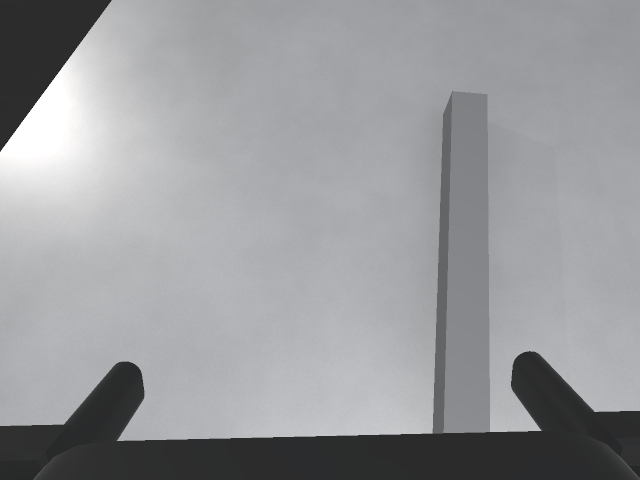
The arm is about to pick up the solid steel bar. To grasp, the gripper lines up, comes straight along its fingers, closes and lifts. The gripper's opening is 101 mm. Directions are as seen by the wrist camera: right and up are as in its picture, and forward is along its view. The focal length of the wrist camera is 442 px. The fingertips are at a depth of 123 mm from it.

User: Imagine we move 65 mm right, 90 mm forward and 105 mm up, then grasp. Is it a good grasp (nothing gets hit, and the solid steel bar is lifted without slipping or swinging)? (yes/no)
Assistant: no

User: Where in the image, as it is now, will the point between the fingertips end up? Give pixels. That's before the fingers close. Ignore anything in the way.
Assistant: (458, 100)

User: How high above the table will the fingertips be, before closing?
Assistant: 15 mm
